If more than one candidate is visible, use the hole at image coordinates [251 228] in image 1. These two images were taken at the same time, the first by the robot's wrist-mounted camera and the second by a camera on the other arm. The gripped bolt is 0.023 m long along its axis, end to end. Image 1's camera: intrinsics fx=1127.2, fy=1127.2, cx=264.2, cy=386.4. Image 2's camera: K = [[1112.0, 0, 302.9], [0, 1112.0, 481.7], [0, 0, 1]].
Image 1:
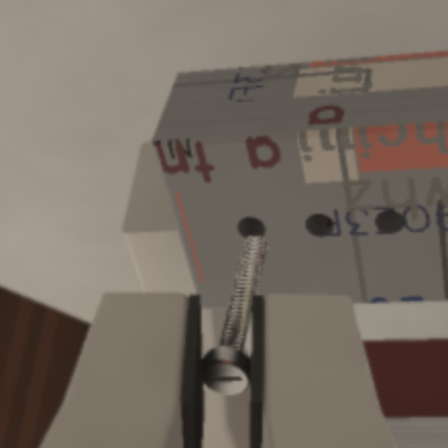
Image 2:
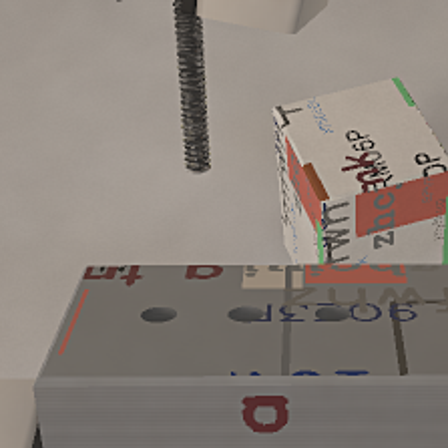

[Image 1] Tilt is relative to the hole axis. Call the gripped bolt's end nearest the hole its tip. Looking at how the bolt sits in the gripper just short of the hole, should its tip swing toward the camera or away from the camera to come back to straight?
Its tip should swing 1.6° away from the camera.
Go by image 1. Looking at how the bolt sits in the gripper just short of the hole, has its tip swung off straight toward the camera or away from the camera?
Its tip has swung 1.6° toward the camera.
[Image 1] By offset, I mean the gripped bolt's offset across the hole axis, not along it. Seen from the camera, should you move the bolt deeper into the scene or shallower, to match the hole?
Deeper
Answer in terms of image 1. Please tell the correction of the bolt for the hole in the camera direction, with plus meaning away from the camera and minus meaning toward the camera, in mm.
+9.0 mm
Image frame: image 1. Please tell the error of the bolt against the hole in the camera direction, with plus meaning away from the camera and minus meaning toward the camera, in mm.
-9.0 mm
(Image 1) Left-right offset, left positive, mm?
-1.1 mm
